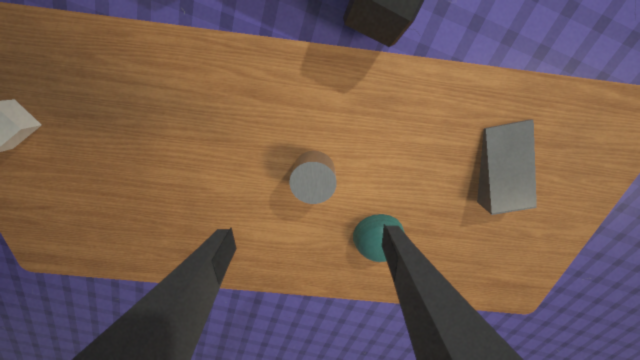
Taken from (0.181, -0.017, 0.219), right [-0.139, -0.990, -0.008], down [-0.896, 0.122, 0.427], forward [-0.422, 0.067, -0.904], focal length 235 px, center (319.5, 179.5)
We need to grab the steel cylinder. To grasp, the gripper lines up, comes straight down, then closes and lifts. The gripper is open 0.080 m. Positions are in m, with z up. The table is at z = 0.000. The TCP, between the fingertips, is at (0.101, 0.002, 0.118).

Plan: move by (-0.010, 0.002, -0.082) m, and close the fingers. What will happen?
The fingers miss it, and close on air.

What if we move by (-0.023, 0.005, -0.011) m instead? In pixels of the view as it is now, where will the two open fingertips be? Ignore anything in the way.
(243, 256) and (371, 253)

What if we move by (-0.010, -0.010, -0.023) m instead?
(266, 224) and (390, 221)

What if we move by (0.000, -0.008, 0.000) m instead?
(249, 236) and (398, 233)

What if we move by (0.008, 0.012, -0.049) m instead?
(238, 187) and (349, 184)

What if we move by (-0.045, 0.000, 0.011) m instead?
(250, 311) and (388, 309)

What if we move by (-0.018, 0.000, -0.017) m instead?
(251, 242) and (376, 240)

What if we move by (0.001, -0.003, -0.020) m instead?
(249, 215) and (379, 212)
